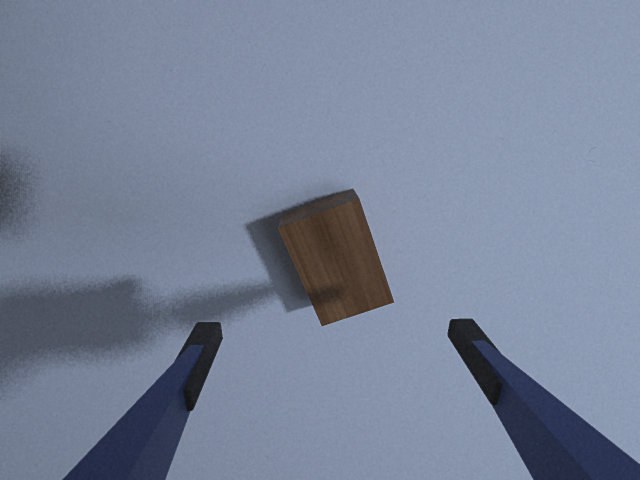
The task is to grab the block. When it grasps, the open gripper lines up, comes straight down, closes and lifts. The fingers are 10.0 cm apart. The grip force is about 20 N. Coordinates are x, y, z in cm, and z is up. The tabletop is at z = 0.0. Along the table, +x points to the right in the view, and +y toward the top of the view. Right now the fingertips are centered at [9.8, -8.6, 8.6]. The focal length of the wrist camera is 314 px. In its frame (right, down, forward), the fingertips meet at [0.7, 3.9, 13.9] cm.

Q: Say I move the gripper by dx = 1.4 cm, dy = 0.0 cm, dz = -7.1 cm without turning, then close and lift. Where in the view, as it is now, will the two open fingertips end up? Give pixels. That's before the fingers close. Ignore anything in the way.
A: [273, 262] and [425, 261]

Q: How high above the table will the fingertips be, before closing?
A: 1.5 cm

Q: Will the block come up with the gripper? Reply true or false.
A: true

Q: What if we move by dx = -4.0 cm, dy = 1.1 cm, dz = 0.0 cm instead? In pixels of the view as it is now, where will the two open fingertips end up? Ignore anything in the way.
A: [123, 310] and [359, 307]

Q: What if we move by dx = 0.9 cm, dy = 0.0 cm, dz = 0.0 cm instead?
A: [243, 330] and [468, 327]

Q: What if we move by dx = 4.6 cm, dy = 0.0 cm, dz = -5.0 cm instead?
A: [324, 277] and [491, 275]

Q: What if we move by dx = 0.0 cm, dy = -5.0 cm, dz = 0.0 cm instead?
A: [233, 415] and [433, 411]
